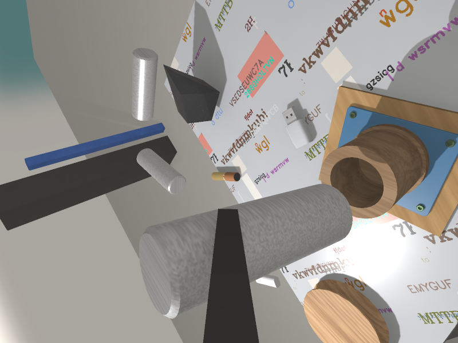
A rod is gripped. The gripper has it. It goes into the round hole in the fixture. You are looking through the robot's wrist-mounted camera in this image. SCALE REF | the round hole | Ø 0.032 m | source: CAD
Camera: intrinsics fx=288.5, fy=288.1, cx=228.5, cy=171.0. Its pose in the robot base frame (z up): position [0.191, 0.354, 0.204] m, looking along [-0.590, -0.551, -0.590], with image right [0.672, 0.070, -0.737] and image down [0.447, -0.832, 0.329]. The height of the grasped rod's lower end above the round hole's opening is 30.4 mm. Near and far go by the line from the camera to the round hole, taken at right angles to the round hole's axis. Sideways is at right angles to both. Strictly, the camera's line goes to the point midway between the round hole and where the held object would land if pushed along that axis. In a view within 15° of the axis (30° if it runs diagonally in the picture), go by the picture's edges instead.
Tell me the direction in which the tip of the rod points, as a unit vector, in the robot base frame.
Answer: [0.14, -0.16, -0.98]
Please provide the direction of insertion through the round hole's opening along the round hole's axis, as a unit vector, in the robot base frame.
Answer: [0.00, 0.00, -1.00]
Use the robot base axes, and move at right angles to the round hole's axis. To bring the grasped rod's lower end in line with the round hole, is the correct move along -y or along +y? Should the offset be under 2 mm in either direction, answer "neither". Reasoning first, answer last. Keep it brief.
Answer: Move toward the bottom of the picture ≈ -3.5 mm, along [0.90, -0.43, 0.00]
Move to the far side ≈ -4.1 mm, along [-0.43, -0.90, 0.00]
y: -3.5 × -0.43 + -4.1 × -0.9 = 5.2 mm
Final answer: +y
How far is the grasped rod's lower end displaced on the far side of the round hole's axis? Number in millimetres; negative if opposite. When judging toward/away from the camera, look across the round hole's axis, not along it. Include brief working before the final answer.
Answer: Tip at [327, 212], round hole at [355, 183]
Gap along the axis ≈ 30.4 mm
Pushed straight in, it lands at [354, 191]
Its miss has a component of 5.9 px to the far side
Scale that way ≈ 1.44 px/mm
Offset = 5.9 / 1.44 = 4.1 mm
Final answer: 4.1
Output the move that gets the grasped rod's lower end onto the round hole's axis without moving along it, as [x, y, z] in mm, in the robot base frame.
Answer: [-1.4, 5.2, 0.0]
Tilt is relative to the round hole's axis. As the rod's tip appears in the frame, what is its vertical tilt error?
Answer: Tip tilted down
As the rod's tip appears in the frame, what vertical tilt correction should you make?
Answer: Tip tilted up
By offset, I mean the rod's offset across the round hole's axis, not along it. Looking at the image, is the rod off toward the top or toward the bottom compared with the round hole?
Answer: It's off toward the bottom of the image.
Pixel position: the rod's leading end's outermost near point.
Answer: [345, 199]
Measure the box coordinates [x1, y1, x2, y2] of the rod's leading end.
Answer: [306, 187, 351, 237]
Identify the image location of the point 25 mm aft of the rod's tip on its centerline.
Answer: [296, 223]
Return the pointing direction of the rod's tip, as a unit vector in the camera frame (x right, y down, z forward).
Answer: [0.80, -0.13, 0.58]
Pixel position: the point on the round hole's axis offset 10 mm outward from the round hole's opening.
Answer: [346, 189]
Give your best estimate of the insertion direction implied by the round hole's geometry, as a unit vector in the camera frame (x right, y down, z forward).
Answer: [0.74, -0.33, 0.59]
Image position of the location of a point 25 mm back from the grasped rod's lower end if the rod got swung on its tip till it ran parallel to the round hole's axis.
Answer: [299, 233]
